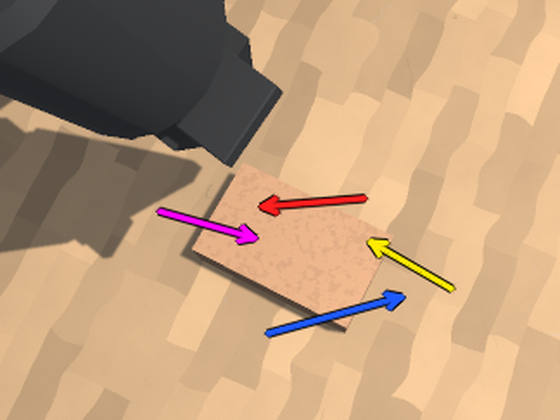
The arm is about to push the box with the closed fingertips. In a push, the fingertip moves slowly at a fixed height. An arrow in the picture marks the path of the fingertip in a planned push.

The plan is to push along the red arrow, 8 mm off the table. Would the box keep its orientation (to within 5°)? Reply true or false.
false

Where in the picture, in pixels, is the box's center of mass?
(294, 248)

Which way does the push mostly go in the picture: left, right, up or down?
left

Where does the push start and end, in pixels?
From (364, 198) to (262, 206)
